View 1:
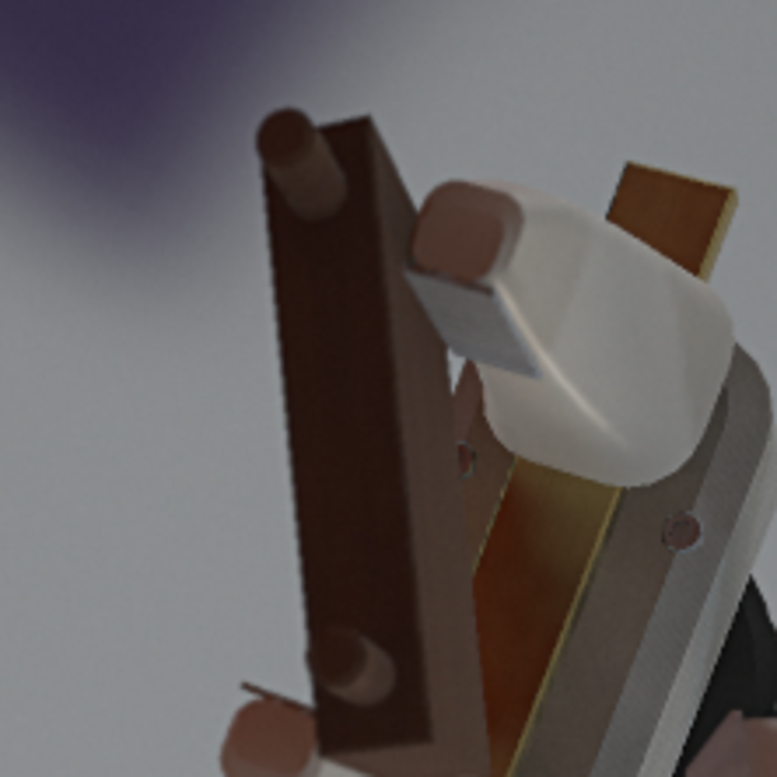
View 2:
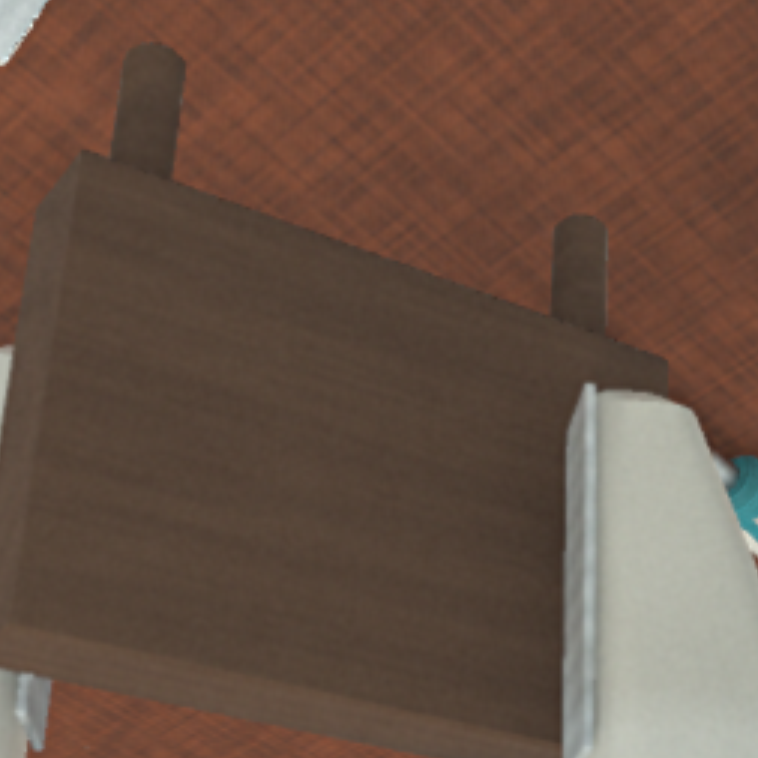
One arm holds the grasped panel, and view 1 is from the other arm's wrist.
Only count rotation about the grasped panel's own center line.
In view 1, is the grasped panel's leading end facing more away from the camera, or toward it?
Toward
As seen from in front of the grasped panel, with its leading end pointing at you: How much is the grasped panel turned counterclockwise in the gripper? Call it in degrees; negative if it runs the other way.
27
